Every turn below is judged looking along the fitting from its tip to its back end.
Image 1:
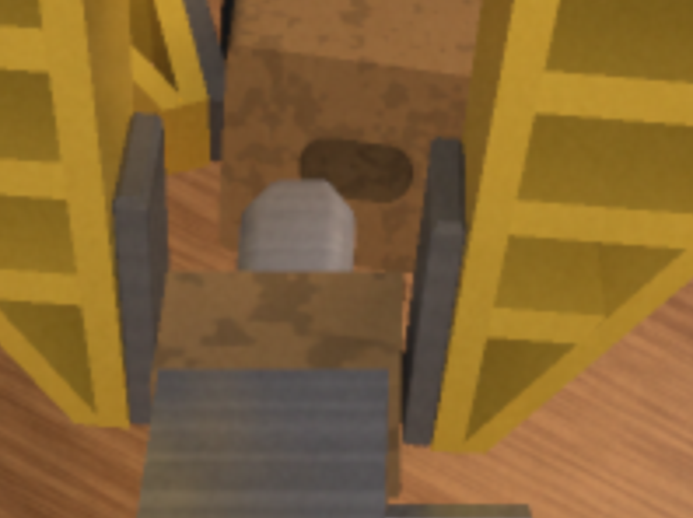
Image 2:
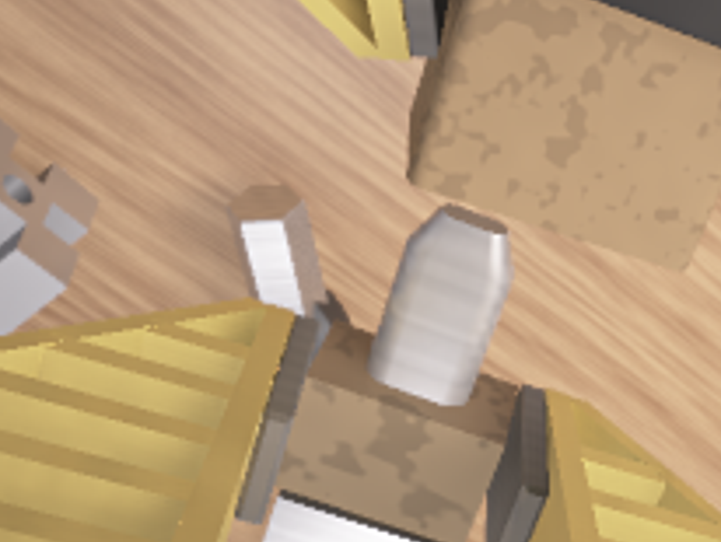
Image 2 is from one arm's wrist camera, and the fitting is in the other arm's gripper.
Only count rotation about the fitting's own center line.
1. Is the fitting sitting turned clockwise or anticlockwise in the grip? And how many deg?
clockwise, 6 degrees
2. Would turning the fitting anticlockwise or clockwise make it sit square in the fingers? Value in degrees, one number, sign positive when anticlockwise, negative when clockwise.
6
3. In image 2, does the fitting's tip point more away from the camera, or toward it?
toward
